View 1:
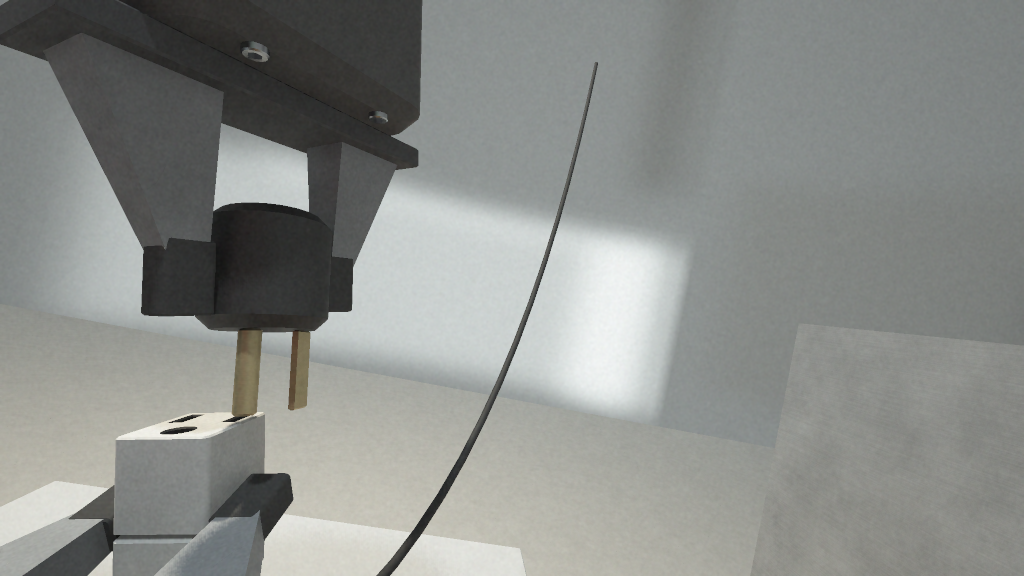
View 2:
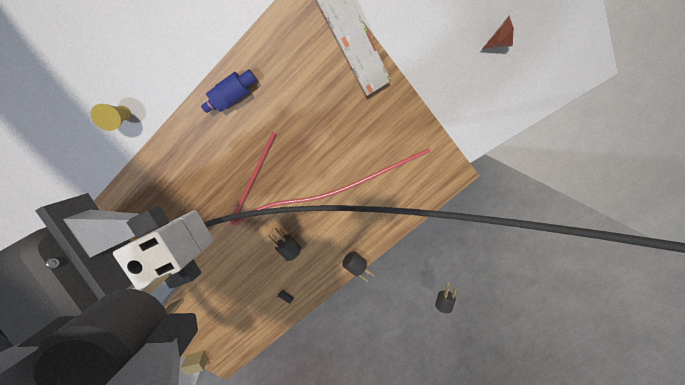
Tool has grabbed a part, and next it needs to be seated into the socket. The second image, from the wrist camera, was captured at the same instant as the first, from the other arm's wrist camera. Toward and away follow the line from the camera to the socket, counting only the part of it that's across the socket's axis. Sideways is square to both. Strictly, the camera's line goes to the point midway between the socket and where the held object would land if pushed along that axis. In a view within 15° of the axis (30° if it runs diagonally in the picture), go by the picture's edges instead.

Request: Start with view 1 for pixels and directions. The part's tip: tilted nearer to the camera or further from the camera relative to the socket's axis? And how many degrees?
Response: 5 deg nearer
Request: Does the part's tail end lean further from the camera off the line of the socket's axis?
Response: yes
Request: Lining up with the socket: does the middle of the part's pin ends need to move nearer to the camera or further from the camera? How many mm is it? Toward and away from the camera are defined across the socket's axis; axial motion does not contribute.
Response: 9.6 mm further
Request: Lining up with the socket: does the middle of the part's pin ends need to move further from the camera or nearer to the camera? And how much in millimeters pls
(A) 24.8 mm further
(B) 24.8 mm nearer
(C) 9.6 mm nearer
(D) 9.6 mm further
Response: D
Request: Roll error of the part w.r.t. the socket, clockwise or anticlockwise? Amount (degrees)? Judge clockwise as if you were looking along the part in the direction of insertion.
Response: 0 deg
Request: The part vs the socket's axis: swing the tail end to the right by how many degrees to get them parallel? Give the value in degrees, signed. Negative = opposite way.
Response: -3
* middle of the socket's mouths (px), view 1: (198, 423)
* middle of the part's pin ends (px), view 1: (259, 411)
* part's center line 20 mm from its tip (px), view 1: (265, 325)
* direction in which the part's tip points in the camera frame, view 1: [0.02, 0.99, -0.15]
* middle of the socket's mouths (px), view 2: (146, 261)
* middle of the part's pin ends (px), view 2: (158, 295)
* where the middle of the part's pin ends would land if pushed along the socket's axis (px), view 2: (162, 291)
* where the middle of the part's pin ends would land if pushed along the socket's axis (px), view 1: (259, 424)
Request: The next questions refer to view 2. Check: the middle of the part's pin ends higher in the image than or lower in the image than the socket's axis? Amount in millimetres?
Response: 14.6 mm lower
